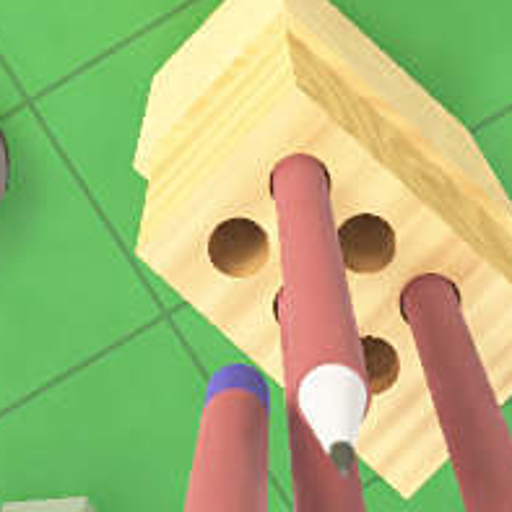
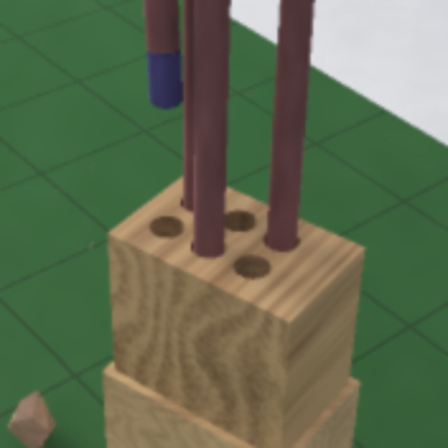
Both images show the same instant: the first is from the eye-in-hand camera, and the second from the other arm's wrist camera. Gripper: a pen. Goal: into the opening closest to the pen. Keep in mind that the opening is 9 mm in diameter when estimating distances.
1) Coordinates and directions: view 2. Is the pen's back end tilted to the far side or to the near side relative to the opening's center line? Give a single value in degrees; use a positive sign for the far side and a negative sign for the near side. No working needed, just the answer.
10

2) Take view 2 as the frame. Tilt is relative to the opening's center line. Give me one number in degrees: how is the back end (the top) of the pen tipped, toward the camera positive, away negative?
-10°

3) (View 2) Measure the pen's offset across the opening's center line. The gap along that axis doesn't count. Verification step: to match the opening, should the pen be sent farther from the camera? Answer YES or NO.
YES

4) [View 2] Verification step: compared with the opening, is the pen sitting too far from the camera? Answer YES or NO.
NO

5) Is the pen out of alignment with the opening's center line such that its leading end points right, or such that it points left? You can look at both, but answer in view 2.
right

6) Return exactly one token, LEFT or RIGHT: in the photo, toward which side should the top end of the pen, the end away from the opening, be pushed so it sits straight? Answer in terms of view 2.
RIGHT

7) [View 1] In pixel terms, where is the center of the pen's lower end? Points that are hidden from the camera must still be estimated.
(238, 393)

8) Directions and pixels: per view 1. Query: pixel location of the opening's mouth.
(238, 247)

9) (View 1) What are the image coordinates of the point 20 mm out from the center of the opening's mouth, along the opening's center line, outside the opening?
(239, 296)

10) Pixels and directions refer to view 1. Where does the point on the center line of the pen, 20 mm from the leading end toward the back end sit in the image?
(233, 439)

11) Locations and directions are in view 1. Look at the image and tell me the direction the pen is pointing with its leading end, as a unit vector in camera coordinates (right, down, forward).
[0.05, 0.07, 1.00]

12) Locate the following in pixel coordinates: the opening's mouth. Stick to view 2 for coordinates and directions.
(167, 227)

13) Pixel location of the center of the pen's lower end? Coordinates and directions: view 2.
(166, 104)

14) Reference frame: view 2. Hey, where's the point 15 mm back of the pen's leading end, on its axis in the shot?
(163, 40)

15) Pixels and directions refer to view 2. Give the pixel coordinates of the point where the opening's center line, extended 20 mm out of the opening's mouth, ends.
(166, 160)

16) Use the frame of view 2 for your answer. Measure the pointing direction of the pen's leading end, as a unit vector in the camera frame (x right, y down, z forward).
[0.02, 0.89, 0.46]

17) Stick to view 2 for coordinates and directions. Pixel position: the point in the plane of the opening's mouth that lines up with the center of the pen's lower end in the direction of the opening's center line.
(168, 240)

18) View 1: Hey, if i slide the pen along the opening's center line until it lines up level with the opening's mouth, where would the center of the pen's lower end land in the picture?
(237, 282)
